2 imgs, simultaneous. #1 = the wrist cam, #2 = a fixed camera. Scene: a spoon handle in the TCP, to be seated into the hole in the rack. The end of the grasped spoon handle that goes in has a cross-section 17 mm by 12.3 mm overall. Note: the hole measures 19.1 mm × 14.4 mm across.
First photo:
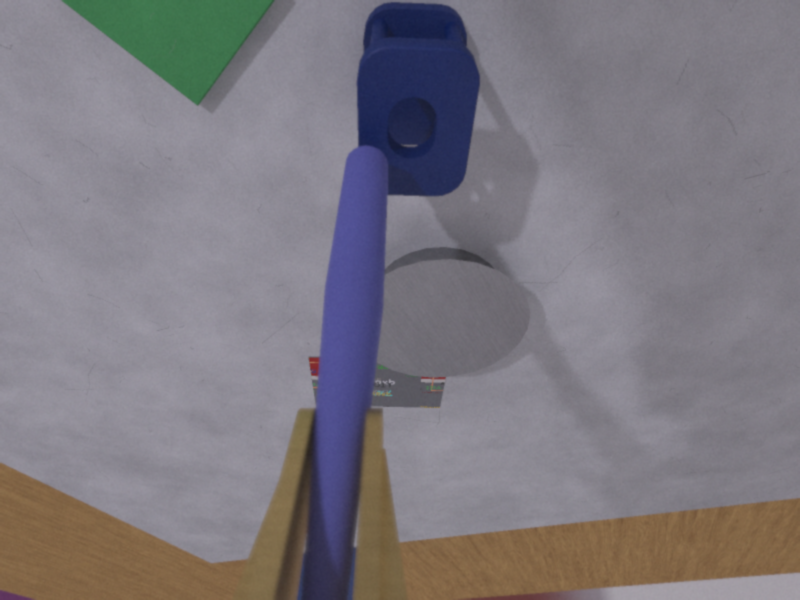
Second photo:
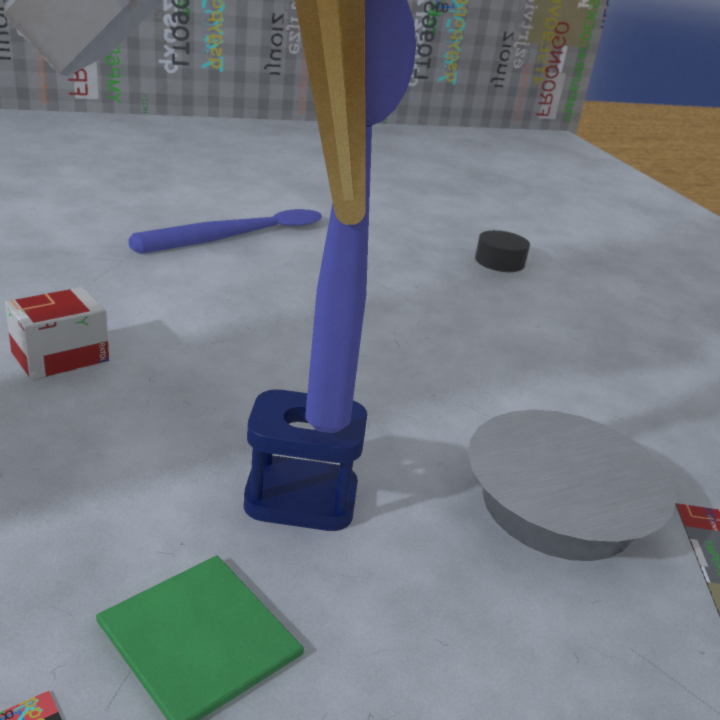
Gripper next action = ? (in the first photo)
Move the spoon handle 12.8 mm right and 8.7 mm towards the camera. Then push it straight in.

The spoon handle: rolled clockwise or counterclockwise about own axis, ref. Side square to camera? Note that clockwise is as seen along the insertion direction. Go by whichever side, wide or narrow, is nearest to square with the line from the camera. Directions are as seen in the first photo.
Counterclockwise
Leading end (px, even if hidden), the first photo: (367, 165)
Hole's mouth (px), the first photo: (411, 129)
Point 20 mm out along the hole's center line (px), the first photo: (413, 164)
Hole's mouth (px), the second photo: (307, 418)
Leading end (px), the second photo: (327, 426)
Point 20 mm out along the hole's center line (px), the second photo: (311, 375)
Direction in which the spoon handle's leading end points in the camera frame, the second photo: [-0.11, 0.85, 0.52]
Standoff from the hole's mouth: 6.3 mm
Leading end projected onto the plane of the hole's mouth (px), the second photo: (325, 440)
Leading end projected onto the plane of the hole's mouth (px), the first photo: (368, 154)

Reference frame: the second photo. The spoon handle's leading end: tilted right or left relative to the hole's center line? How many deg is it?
0°

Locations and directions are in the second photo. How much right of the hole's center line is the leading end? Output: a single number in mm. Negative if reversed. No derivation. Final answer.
+7.8

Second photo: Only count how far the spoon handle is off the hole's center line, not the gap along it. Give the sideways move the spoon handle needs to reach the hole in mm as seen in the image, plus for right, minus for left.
-7.8 mm

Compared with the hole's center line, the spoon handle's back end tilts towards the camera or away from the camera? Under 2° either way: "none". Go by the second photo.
none

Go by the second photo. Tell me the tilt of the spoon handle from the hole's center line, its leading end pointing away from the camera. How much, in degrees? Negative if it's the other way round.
0
